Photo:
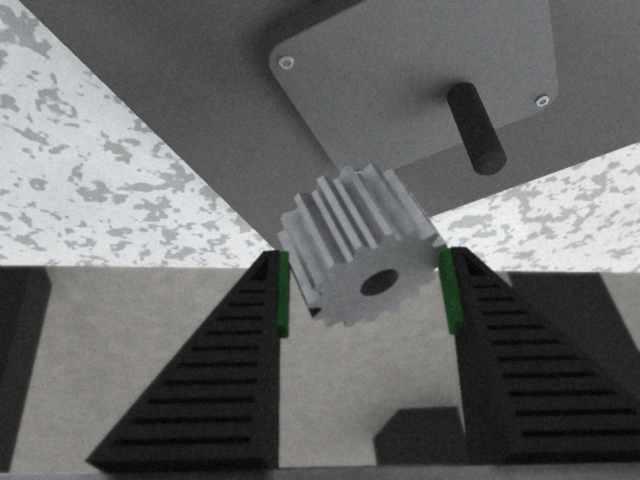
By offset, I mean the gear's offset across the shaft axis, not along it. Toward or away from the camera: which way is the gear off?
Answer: Toward the camera
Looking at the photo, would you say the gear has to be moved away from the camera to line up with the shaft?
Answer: Yes
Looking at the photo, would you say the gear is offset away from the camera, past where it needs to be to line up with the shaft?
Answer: No
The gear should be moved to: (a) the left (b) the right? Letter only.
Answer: b
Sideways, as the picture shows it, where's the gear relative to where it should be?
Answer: Too far left
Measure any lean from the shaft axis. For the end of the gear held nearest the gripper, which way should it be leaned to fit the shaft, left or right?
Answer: left
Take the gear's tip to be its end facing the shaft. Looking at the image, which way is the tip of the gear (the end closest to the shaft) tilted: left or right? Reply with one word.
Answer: left
